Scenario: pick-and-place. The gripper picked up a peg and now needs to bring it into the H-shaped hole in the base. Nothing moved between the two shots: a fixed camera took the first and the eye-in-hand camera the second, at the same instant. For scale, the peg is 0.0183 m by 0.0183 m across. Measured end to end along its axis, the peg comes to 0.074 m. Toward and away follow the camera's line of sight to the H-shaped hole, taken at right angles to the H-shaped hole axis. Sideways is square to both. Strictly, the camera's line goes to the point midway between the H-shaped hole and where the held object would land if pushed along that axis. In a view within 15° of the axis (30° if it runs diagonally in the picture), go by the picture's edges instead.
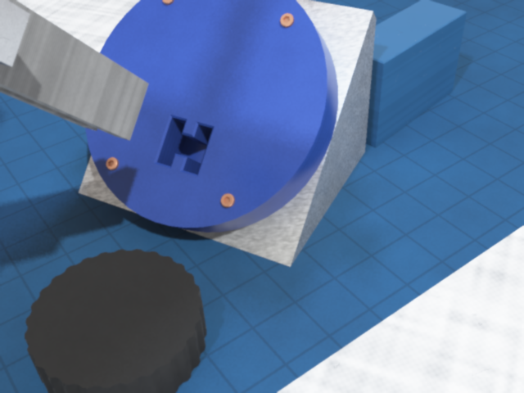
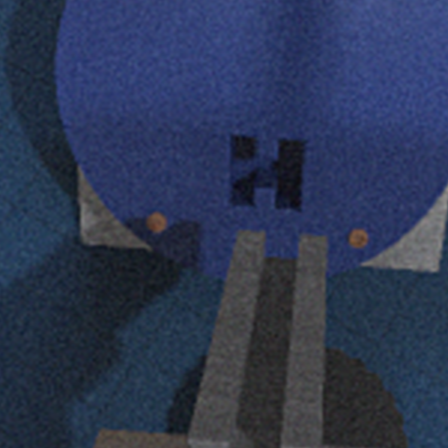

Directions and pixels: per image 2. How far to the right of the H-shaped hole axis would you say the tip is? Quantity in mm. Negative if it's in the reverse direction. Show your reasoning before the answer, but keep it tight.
Tip at [280, 271], H-shaped hole at [265, 174]
Gap along the axis ≈ 59.3 mm
Pushed straight in, it lands at [292, 176]
Its miss has a component of 27.7 px right
Scale that way ≈ 3.74 px/mm
Offset = 27.7 / 3.74 = 7.4 mm
Answer: 7.4

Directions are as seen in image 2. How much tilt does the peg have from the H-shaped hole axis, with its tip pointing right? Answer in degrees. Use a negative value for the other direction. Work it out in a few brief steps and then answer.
Tip at [280, 271]
50 mm back along its center line: [263, 404]
If it were straight, that would be at [263, 404]
The difference has a component of 0.0 px right
At about 6.12 px/mm, that's 0.0 / 6.12 = 0.0 mm
Its tail end leans asin(0.0 / 50) = 0° that way
Answer: 0
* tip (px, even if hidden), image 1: [116, 106]
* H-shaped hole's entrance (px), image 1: [183, 145]
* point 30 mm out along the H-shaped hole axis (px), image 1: [145, 125]
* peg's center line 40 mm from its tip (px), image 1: [27, 60]
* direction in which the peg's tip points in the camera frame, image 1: [0.34, 0.15, 0.93]
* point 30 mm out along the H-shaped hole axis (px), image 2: [256, 217]
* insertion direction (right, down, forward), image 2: [0.04, -0.47, 0.88]
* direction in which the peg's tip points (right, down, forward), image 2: [0.04, -0.47, 0.88]
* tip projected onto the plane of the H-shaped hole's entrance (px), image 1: [199, 148]
